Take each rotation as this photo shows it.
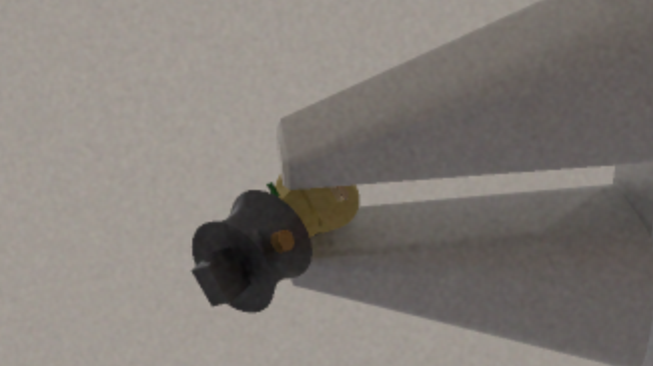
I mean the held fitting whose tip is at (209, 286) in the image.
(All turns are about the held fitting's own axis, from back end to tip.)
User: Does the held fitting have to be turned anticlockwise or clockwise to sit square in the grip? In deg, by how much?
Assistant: Clockwise, 32°

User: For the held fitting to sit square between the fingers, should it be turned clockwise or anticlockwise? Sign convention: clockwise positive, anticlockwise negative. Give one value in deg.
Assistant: 32
